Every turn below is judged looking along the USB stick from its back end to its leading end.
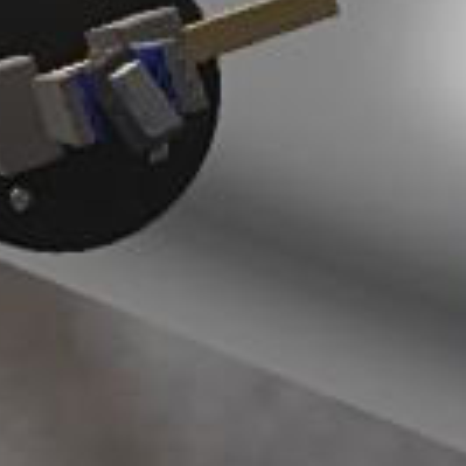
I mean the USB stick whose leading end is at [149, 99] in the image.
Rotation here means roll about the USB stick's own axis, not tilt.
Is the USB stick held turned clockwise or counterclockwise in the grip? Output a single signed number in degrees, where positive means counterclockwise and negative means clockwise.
-17

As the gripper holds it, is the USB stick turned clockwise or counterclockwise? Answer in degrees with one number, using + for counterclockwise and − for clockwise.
-17
